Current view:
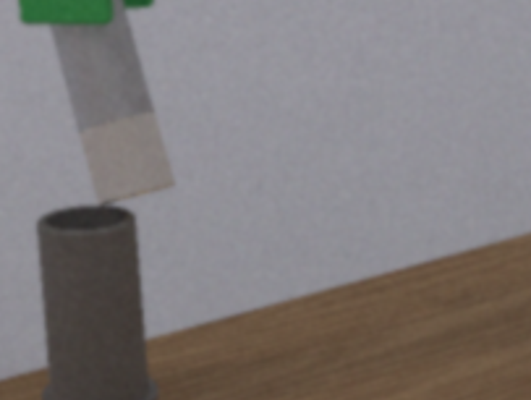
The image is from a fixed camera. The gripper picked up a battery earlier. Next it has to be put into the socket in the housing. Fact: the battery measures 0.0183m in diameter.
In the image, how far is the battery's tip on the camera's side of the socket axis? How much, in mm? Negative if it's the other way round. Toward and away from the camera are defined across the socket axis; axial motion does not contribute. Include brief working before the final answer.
Tip at (137, 195), socket at (86, 218)
Gap along the axis ≈ 3.0 mm
Pushed straight in, it lands at (138, 208)
Its miss has a component of 6.7 px away from the camera
Scale that way ≈ 1.23 px/mm
Offset = 6.7 / 1.23 = 5.4 mm
Answer: -5.4
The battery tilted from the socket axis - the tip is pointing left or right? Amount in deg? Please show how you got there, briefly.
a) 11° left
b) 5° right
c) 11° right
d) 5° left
Tip at (137, 195)
30 mm back along its center line: (101, 69)
If it were straight, that would be at (127, 66)
The difference has a component of 25.0 px left
At about 4.32 px/mm, that's 25.0 / 4.32 = 5.8 mm
Its rear end leans asin(5.8 / 30) = 11° that way, so its tip points right
Answer: c
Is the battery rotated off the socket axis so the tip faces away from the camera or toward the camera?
Toward
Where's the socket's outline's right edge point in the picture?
(127, 215)
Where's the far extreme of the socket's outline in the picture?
(85, 207)
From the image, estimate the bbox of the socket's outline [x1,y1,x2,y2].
[45, 206, 126, 230]
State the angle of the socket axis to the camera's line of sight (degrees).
74
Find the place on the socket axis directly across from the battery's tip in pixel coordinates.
(84, 205)
